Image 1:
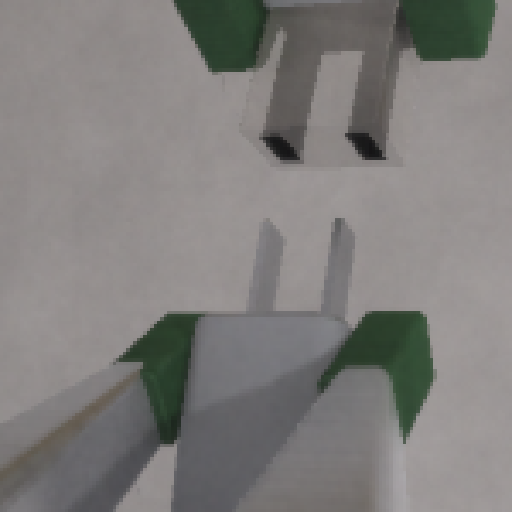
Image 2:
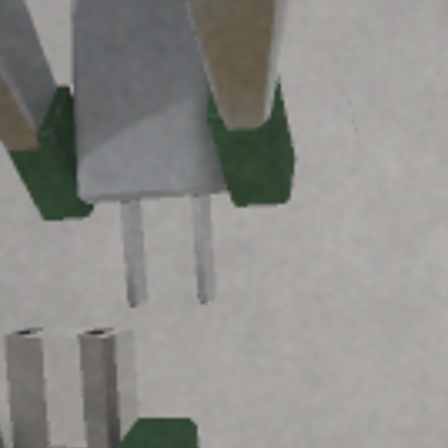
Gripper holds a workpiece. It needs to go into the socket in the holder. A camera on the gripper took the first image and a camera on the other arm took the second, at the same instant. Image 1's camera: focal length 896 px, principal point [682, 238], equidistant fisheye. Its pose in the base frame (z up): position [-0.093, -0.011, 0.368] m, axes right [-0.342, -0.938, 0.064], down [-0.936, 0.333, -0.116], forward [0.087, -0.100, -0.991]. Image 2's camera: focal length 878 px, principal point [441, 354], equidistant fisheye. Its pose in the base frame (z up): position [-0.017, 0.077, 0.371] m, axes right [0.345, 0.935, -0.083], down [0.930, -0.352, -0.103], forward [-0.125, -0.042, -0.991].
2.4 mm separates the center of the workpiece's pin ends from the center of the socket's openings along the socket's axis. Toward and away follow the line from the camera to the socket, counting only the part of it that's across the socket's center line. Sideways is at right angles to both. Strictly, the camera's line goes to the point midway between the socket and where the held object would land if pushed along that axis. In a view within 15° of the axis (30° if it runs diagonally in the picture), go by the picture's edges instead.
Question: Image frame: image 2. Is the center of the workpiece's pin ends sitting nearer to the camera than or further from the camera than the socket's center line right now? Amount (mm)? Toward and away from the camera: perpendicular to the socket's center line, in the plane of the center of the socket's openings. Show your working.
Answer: Image 2: tip at [172, 302], socket at [59, 332]
Image 1: tip at [309, 226], socket at [322, 148]
Let g be the gap along the axis, d the offset away from image 2's camera, and s the offset to the right in image 2
s ≈ 18.8 mm
In image 2 it looks 4.0 mm out along the axis: 0.99 g + 0.1 d - 0.01 s = 4.0
In image 1 it looks -0.1 mm across the axis (right is positive): 0.74 d - 0.67 s = -0.1
Solving: g = 2.5 mm, d = 16.9 mm
=> further, 16.9 mm
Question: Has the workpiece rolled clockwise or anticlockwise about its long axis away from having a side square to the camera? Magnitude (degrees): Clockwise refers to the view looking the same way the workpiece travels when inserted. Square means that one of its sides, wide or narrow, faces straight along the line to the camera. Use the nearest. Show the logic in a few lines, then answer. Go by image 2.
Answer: Across its tip, its midline runs from [134, 304] to [212, 300]
Square to the camera, that would run from [132, 306] to [213, 298]
So it's rolled about 18° clockwise
=> clockwise, 18 degrees
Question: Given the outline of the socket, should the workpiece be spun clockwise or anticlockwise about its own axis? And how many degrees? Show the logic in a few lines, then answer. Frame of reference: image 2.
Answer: Across its tip, its midline runs from [134, 304] to [212, 300]
Matched to the socket, that would run from [134, 304] to [212, 300]
So it's rolled about 0°
=> 0 degrees
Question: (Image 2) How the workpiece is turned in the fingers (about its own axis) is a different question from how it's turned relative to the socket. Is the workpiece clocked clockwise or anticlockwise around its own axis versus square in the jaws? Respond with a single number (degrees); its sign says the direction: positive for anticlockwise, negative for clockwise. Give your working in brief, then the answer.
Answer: Across its tip, its midline runs from [134, 304] to [212, 300]
Square in the fingers, that would run from [134, 304] to [212, 300]
So it's rolled about 0°
=> 0
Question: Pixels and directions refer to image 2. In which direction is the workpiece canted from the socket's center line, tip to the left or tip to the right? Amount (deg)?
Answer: right, 3 degrees
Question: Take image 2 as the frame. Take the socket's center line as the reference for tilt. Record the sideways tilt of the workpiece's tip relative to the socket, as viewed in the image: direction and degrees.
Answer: Right, 3°
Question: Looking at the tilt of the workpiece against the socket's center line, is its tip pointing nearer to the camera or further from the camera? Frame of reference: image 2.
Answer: further
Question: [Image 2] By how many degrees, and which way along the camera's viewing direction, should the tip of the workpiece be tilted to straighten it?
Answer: 4° toward the camera
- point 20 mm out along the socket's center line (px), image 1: [300, 290]
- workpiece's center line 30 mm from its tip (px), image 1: [283, 410]
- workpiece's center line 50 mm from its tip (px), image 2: [157, 11]
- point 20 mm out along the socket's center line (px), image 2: [55, 199]
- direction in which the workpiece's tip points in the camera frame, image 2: [0.03, 0.97, 0.22]
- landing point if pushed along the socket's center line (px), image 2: [173, 316]
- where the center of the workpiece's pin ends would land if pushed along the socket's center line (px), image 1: [311, 212]
